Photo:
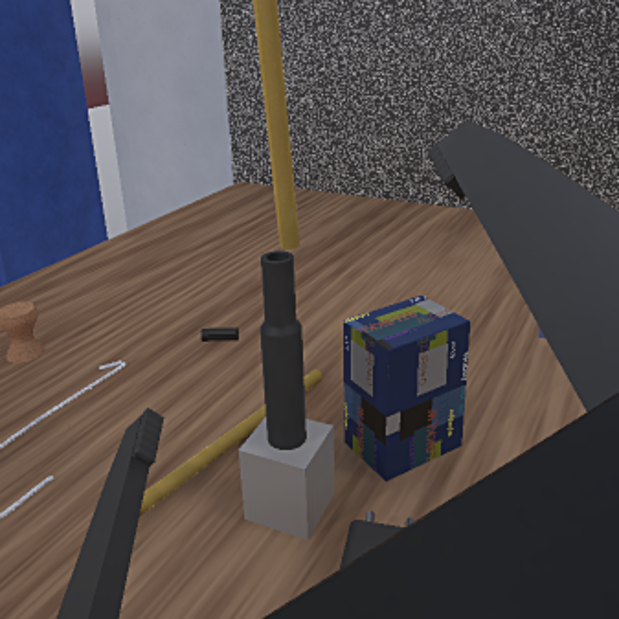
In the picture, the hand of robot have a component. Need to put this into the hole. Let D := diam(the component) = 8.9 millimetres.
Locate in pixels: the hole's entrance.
(277, 256)
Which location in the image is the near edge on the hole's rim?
(277, 261)
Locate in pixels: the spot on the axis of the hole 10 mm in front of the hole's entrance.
(276, 235)
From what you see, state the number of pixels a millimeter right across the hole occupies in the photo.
2.2
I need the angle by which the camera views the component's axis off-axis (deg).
62
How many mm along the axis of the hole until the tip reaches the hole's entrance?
4.8 mm
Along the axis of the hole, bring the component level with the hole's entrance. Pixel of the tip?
(290, 254)
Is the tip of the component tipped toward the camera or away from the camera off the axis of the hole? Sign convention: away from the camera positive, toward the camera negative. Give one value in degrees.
7
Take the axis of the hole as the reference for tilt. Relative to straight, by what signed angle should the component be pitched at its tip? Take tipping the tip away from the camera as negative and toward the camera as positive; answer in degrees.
+7°
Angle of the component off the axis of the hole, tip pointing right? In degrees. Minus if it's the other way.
3
